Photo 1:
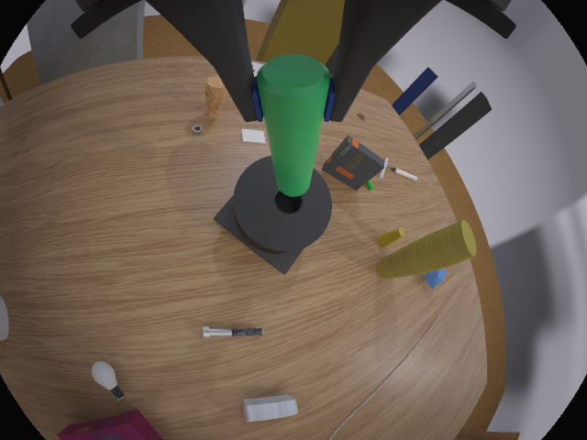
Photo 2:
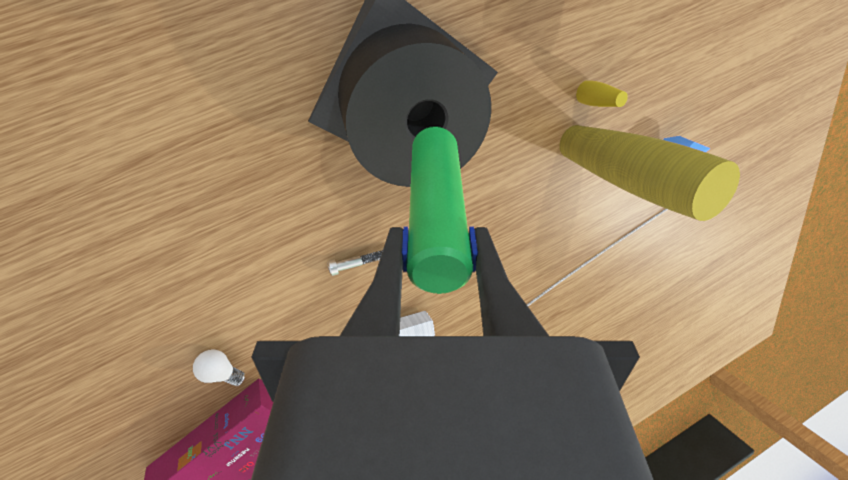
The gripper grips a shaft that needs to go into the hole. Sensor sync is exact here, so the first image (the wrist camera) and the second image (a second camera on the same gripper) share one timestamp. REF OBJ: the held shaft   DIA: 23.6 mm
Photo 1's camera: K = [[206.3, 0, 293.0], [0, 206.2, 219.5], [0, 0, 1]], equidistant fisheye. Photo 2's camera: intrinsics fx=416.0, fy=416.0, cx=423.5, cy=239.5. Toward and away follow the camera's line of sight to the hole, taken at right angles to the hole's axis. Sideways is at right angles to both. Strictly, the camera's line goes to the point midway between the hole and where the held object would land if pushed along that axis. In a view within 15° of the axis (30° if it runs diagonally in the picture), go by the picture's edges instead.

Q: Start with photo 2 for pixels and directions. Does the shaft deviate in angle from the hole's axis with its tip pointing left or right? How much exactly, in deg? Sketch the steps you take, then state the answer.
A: Tip at (434, 146)
50 mm back along its center line: (436, 201)
If it were straight, that would be at (465, 198)
The difference has a component of 25.9 px left
At about 2.29 px/mm, that's 25.9 / 2.29 = 11.3 mm
Its back end leans asin(11.3 / 50) = 13° that way, so its tip points right
Answer: Right, 13°
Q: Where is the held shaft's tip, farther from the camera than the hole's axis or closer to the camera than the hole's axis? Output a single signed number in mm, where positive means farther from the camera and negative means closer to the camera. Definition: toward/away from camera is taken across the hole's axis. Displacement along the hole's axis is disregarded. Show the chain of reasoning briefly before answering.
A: Photo 2: tip at (434, 146), hole at (426, 121)
Photo 1: tip at (293, 182), hole at (289, 199)
Let g be the gap along the axis, d the offset away from photo 2's camera, and s the offset to the right in photo 2
s ≈ -3.5 mm
In photo 2 it looks 12.8 mm out along the axis: 0.48 g + 0.88 d + 0.01 s = 12.8
In photo 1 it looks 11.9 mm out along the axis: 0.38 g - 0.39 d + 0.84 s = 11.9
Solving: g = 34.6 mm, d = -4.3 mm
Answer: -4.3
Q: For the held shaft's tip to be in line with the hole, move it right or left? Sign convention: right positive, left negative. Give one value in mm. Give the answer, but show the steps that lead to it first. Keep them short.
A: Tip at (434, 146), hole at (426, 121)
Gap along the axis ≈ 34.6 mm
Pushed straight in, it lands at (418, 119)
Its miss has a component of 6.0 px left
Scale that way ≈ 1.71 px/mm
Offset = 6.0 / 1.71 = 3.5 mm
Answer: 3.5
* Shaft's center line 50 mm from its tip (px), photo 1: (293, 143)
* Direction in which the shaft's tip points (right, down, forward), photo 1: [0.00, 0.21, 0.98]
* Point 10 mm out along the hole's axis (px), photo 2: (431, 128)
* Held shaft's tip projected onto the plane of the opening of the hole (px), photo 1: (283, 197)
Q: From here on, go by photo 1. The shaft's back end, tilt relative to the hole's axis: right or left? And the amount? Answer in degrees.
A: Left, 15°
